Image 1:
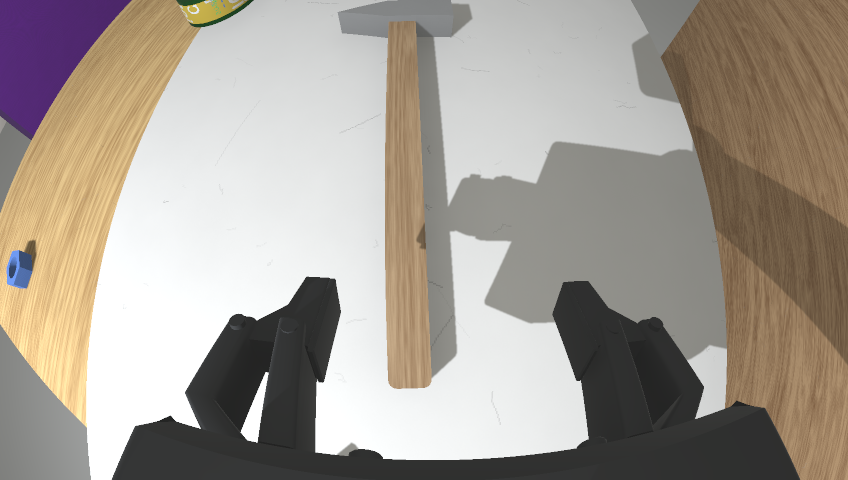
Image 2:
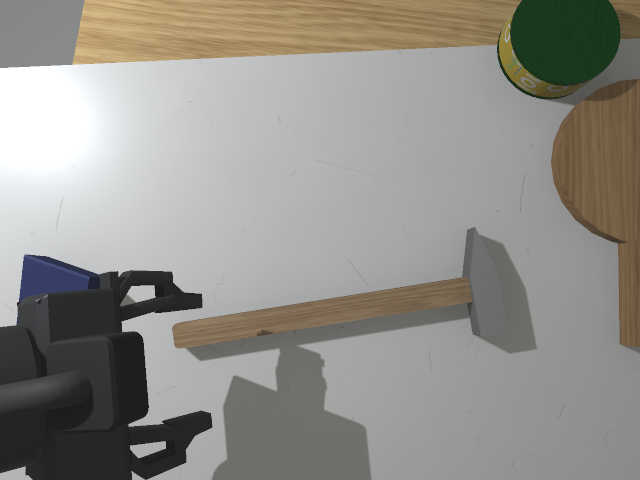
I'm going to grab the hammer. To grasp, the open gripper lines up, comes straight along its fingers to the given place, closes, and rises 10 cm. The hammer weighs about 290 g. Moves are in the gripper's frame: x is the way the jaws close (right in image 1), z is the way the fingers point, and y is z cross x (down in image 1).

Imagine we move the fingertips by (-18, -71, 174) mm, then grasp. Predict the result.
It's held firmly, and lifts cleanly.

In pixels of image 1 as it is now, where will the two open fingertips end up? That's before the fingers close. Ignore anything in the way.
(363, 43) and (462, 44)

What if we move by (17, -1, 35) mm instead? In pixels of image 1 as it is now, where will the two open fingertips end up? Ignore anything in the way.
(399, 234) and (569, 238)

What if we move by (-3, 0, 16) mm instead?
(340, 265) and (537, 269)

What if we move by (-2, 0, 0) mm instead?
(332, 295) and (551, 298)

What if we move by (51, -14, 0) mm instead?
(511, 262) and (688, 262)
